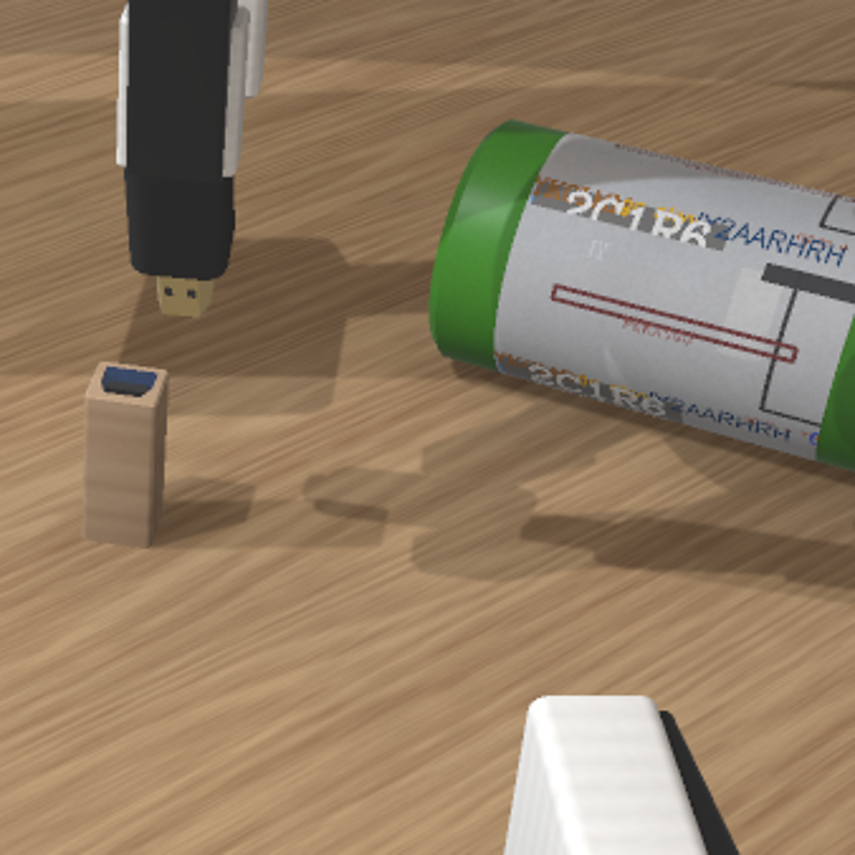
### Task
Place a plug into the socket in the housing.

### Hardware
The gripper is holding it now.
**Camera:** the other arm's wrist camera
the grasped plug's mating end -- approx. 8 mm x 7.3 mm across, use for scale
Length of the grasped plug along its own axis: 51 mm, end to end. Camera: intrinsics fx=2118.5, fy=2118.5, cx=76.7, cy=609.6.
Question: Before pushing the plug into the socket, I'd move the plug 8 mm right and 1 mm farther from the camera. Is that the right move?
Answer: No. That move goes the wrong way. Swing the plug's tail end 3° right and 21° farther from the camera, pivoting on its tip. Twist it 3° clockwise, as seen from its tail end. Shift the plug 8 mm left and 1 mm farther from the camera. Then slide it straight in.
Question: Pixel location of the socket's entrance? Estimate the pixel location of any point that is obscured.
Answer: (127, 382)
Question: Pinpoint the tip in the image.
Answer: (184, 297)
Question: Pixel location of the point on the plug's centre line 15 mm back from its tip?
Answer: (182, 232)
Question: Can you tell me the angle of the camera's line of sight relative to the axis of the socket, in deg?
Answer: 58
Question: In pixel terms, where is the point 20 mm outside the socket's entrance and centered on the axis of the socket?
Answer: (131, 269)
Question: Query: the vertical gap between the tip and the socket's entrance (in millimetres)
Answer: 16
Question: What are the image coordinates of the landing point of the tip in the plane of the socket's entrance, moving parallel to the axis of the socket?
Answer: (180, 389)
